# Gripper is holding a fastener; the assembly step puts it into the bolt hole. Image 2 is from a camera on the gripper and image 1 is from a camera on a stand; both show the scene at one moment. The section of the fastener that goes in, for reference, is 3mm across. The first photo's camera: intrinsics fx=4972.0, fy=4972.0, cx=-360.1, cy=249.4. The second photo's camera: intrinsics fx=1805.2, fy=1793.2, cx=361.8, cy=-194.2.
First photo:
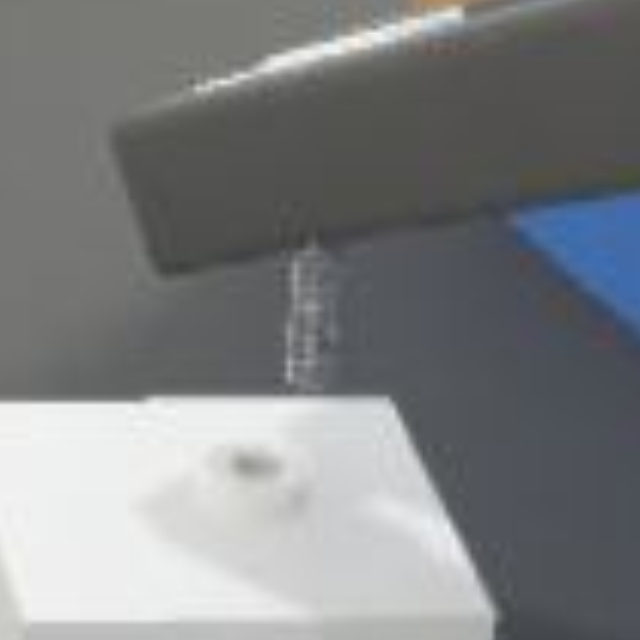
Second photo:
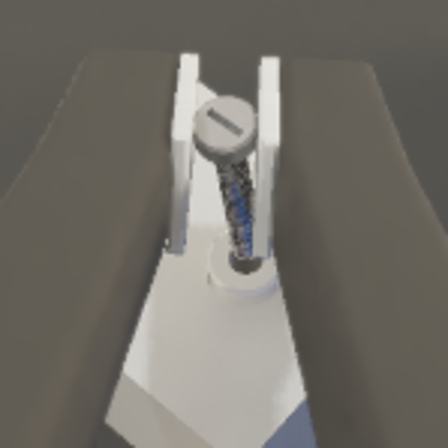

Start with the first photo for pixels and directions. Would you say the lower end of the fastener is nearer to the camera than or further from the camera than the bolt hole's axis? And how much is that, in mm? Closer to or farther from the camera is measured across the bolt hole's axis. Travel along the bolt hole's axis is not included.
Nearer, 1.7 mm
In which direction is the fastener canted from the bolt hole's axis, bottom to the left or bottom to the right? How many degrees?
Right, 3°
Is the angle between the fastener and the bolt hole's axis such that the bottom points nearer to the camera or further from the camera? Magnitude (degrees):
Further, 5°
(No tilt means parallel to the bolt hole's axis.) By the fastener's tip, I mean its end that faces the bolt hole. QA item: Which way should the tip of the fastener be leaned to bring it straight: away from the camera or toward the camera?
The tip should be leaned 5° toward the camera.
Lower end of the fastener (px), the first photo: (309, 376)
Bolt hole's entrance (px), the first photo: (254, 466)
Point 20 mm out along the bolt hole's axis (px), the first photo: (287, 203)
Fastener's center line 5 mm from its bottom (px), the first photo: (313, 312)
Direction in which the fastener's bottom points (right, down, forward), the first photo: [0.02, 0.85, 0.53]
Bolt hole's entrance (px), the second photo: (245, 258)
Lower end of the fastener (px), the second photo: (247, 246)
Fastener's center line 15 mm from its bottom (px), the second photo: (231, 162)
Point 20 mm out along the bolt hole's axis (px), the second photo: (248, 149)
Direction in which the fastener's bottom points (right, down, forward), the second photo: [0.04, 0.68, 0.74]
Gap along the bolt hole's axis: 8.3 mm
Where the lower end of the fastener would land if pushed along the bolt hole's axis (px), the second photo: (246, 289)
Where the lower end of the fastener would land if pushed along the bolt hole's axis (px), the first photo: (295, 484)
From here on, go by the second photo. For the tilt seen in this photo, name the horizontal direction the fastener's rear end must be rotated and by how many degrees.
Right, 6°
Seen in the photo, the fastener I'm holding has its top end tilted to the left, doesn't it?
Yes
